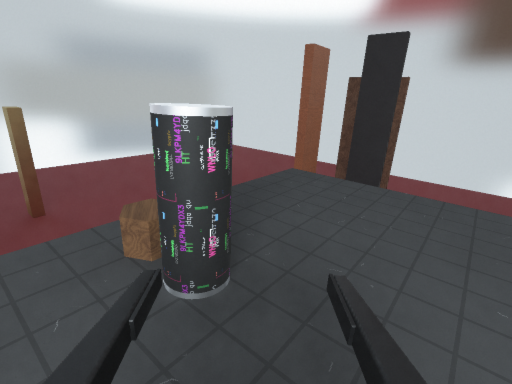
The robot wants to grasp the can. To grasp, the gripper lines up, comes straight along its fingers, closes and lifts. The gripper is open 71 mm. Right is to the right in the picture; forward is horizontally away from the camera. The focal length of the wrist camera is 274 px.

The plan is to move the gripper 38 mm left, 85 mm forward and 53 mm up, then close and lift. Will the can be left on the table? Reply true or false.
false

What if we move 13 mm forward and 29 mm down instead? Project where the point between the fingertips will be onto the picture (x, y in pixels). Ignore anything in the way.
(244, 311)

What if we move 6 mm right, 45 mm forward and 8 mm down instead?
(257, 242)

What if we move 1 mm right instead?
(247, 279)

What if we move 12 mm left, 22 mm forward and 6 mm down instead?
(223, 261)
